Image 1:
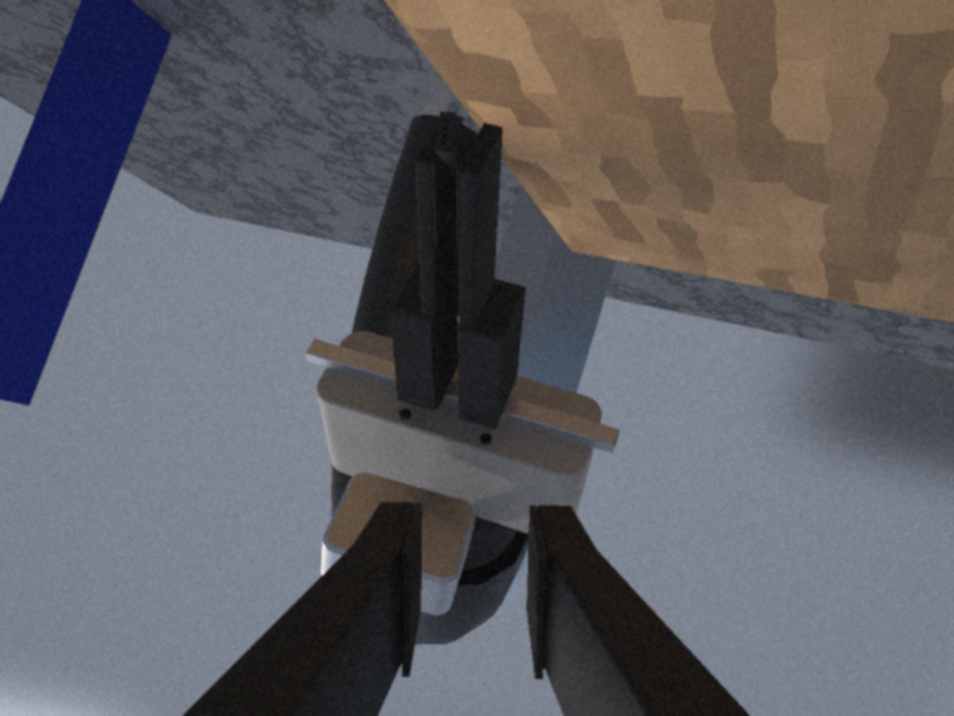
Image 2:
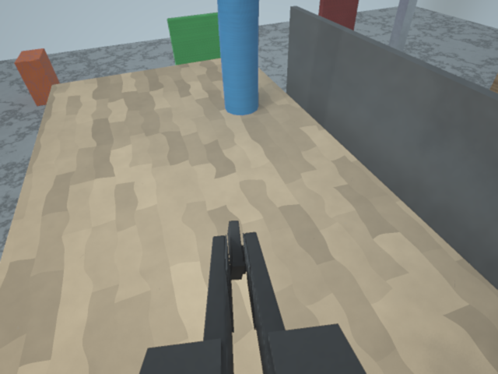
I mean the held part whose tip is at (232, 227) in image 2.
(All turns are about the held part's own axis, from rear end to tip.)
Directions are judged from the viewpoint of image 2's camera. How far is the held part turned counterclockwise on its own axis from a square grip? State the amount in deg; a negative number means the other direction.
-8
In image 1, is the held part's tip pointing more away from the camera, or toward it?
Toward
